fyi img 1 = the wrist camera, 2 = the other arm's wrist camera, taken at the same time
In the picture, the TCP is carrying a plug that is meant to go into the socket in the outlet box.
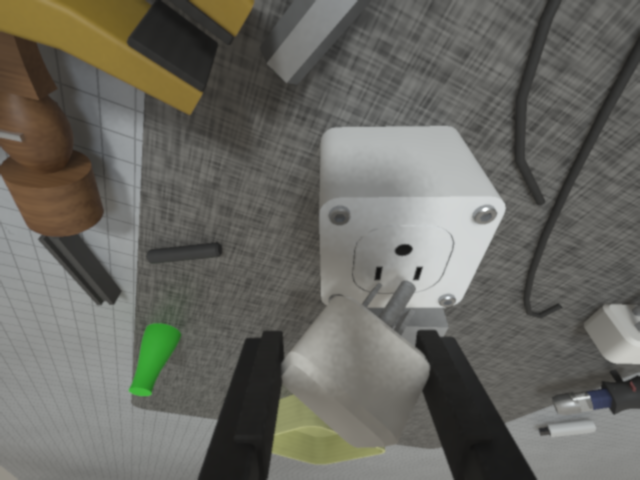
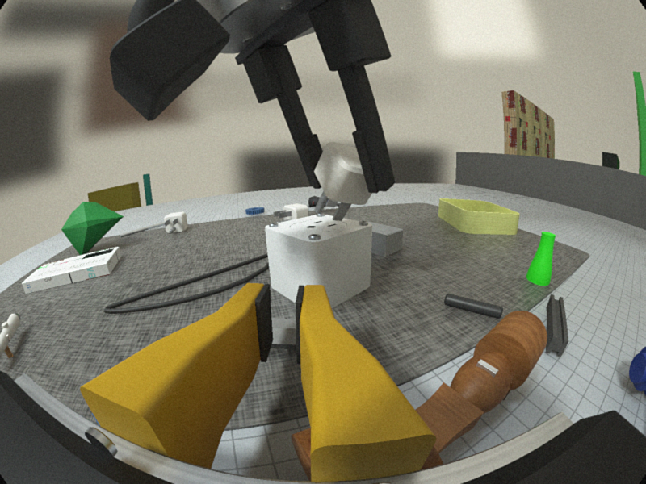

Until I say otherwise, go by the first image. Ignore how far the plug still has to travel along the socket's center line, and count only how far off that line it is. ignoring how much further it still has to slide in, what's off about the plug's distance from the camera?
it's too far
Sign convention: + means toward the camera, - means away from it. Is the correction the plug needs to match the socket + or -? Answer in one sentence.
The correction is +.
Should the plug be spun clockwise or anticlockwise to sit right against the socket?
anticlockwise
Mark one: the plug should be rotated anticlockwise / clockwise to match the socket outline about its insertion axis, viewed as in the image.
anticlockwise
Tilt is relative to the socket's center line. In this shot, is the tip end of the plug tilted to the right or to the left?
It's tilted to the right.
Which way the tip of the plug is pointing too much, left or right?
It points too much to the right.
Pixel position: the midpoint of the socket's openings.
(400, 263)
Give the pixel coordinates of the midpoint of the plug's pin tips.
(400, 293)
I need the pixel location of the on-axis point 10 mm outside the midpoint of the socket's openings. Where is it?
(406, 288)
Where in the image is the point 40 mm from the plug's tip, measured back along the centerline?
(327, 406)
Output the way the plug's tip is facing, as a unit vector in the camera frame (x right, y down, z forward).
[0.58, -0.59, 0.56]
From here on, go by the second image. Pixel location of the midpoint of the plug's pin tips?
(326, 212)
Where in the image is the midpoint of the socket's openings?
(318, 225)
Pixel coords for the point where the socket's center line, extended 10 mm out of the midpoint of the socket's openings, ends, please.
(318, 208)
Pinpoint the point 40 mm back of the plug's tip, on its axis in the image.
(355, 157)
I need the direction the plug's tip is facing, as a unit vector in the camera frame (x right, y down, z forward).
[-0.38, 0.67, 0.64]
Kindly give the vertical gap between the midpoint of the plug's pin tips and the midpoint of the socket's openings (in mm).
7 mm
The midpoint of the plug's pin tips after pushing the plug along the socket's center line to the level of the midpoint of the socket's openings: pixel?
(326, 223)
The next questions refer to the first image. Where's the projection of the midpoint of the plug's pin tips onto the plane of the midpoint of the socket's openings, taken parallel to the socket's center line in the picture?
(396, 276)
